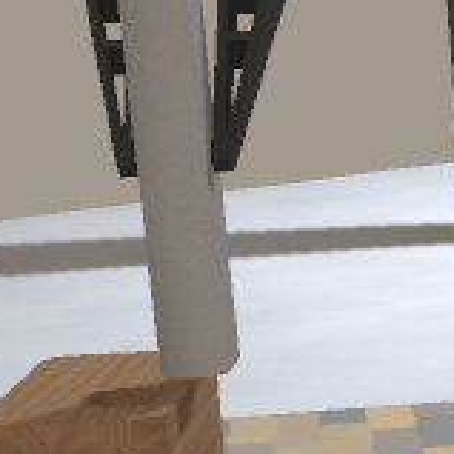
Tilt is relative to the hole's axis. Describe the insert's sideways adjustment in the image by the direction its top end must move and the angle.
Right, 2°
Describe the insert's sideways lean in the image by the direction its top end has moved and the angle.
Left, 2°
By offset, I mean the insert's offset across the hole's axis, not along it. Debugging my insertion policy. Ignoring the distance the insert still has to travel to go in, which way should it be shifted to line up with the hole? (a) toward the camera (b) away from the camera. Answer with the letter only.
a
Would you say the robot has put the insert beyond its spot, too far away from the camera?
Yes
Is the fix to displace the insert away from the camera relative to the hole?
No
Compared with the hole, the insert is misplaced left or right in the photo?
Right
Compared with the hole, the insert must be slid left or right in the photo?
Left
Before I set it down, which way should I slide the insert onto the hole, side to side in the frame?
Left
